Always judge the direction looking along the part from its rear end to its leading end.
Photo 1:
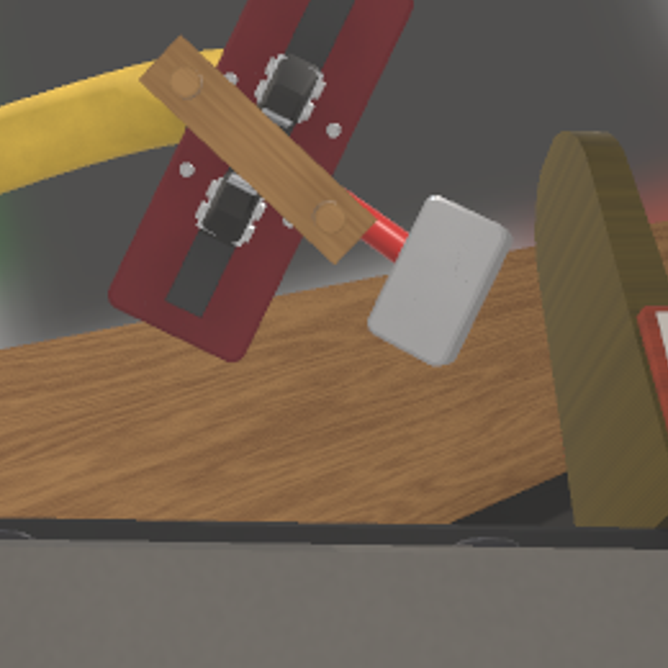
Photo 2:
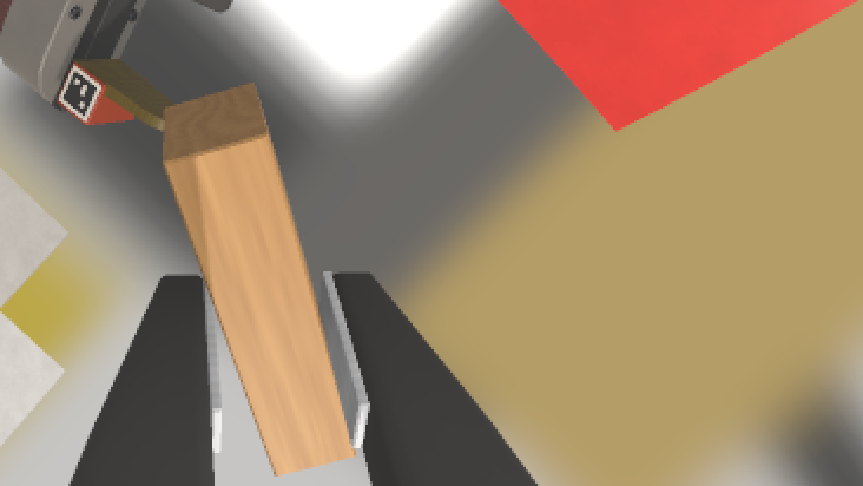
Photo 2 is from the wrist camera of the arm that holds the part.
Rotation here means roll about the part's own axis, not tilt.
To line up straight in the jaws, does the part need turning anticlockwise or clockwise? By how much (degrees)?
17° clockwise
